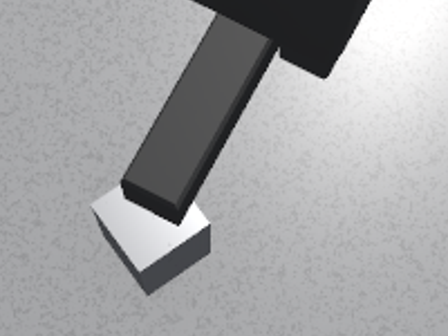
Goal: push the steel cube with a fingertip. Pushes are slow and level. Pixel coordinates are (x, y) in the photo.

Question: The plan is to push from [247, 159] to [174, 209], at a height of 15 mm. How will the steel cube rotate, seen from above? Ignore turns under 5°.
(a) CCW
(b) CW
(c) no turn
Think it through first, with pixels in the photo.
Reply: In the photo, it goes mostly left.
The center of mass is at [153, 230]. Projected to the push's height, it's at [152, 223].
The push's line passes through the center of mass.
Pushing left, through the center of mass, slides it with almost no turn.
Answer: c
